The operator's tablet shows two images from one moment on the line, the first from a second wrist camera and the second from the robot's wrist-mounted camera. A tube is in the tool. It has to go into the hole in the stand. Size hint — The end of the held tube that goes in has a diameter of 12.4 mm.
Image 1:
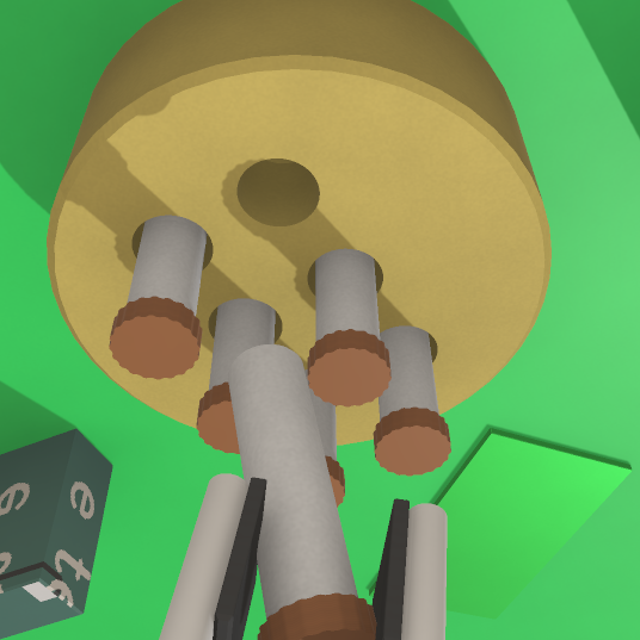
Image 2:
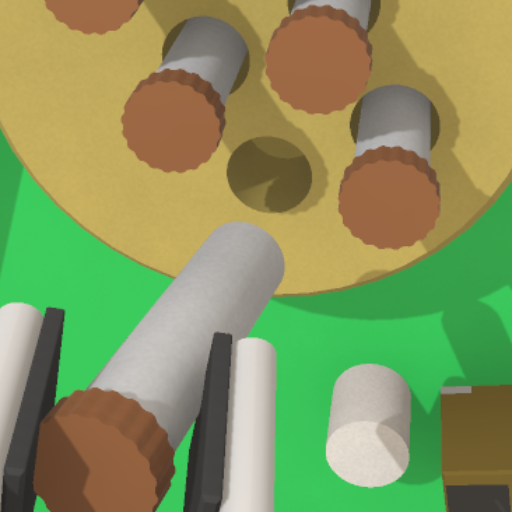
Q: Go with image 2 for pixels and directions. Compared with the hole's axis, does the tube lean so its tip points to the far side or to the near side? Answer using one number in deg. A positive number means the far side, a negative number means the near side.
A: 1
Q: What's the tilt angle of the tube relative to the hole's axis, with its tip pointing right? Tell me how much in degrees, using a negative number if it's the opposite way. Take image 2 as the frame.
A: 10
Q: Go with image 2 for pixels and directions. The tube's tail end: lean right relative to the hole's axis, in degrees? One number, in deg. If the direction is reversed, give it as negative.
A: -10
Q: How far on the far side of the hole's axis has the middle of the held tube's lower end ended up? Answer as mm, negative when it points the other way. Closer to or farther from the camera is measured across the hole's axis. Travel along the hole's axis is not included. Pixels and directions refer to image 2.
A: -7
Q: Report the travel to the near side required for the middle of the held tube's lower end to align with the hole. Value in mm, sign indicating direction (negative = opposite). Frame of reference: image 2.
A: -7
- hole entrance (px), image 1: (278, 193)
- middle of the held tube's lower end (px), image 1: (265, 368)
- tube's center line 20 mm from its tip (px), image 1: (284, 463)
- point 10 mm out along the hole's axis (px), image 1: (277, 224)
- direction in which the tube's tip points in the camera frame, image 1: [-0.26, -0.68, 0.68]
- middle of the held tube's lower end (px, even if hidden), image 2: (246, 257)
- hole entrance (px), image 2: (269, 175)
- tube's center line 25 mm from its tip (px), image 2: (183, 345)
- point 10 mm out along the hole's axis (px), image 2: (261, 201)
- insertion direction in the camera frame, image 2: [0.15, -0.41, 0.90]
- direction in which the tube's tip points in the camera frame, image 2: [0.32, -0.34, 0.89]
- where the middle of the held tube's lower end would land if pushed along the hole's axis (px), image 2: (280, 140)
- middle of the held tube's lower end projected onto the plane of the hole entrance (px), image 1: (272, 224)
